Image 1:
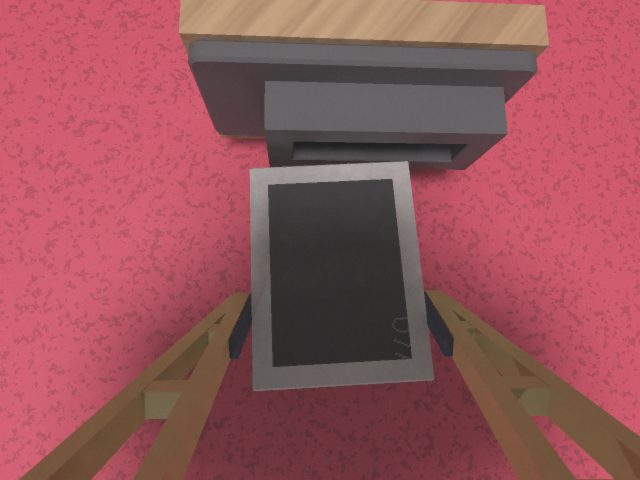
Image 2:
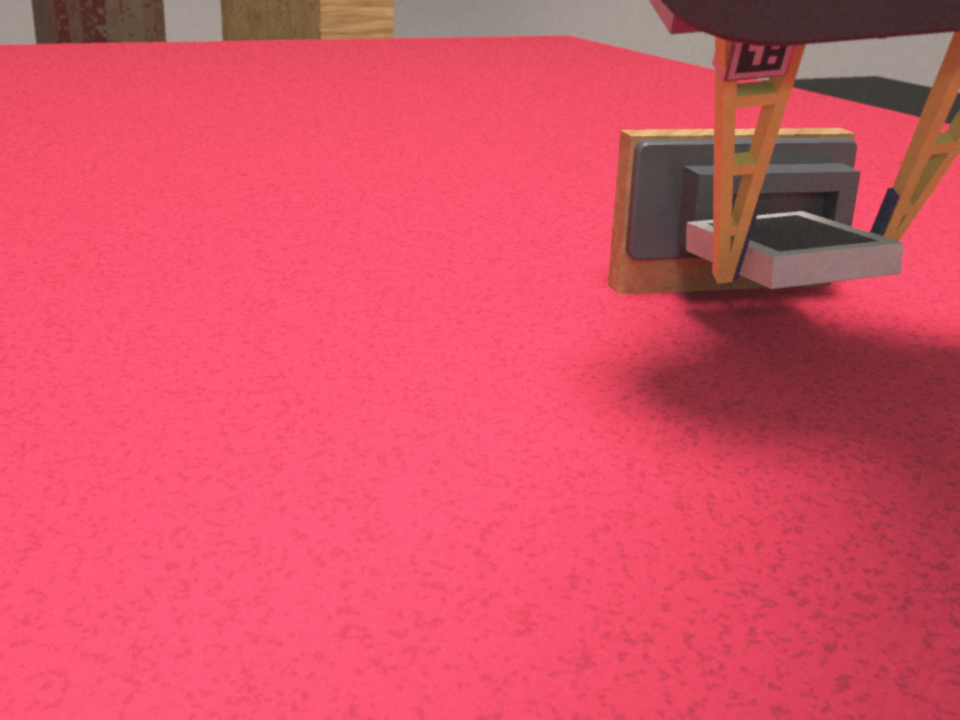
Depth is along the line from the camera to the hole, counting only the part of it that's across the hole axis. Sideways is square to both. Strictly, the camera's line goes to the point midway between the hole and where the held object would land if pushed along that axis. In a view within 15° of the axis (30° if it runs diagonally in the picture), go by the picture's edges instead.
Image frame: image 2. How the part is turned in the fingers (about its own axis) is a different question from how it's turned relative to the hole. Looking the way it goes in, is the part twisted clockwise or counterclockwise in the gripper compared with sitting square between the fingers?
It's twisted clockwise in the gripper.
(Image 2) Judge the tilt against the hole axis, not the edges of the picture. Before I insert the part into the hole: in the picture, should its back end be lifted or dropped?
Dropped
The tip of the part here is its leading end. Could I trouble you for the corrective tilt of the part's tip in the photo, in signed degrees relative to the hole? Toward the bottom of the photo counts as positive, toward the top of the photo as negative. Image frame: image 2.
-6°
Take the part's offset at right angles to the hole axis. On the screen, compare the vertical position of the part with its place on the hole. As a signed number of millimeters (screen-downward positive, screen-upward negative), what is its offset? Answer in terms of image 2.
+10.6 mm
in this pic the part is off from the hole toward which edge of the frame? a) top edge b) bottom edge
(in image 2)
b
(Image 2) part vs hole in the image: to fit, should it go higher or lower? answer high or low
high
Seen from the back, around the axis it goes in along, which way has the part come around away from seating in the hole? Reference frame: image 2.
Counterclockwise
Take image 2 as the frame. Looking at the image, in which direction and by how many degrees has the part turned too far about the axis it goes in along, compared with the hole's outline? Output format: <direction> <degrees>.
counterclockwise 3
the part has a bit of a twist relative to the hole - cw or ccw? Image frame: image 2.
ccw
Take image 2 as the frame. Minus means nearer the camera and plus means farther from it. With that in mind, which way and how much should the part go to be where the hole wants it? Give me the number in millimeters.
+8.6 mm
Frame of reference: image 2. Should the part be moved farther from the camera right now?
Yes
